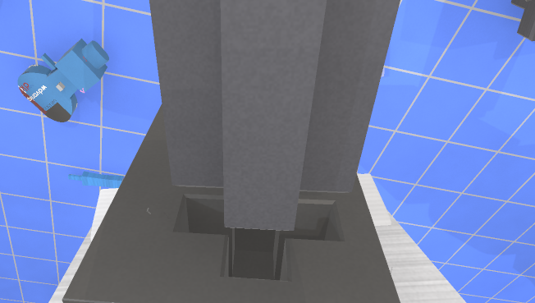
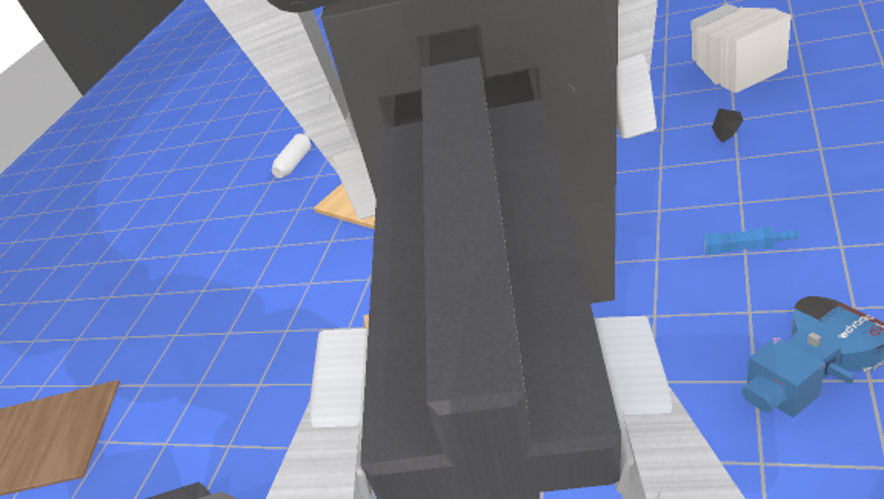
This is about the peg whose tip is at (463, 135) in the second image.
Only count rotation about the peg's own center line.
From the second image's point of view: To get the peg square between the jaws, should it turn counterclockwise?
no
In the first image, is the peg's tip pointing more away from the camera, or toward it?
away
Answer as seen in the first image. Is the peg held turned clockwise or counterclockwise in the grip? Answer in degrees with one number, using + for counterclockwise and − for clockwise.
8
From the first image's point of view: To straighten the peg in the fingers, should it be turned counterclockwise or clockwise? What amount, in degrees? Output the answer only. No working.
clockwise, 8°
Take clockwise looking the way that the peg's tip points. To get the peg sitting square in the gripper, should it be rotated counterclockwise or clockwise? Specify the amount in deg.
clockwise, 8°
